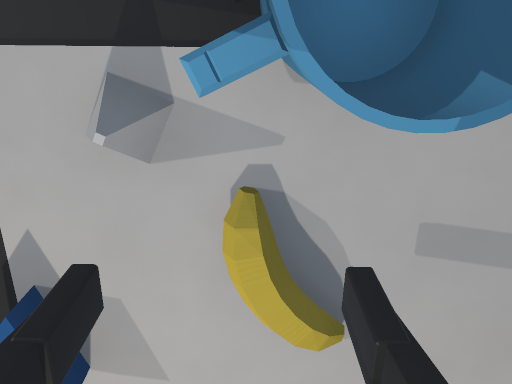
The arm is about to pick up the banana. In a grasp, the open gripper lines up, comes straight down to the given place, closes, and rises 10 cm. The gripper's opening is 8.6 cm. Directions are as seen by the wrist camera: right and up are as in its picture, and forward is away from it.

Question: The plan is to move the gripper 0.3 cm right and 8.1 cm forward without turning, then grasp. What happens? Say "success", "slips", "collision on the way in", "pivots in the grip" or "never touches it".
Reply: success

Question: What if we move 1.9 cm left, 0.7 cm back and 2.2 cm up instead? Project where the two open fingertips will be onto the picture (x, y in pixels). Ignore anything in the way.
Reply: [37, 226] and [291, 229]
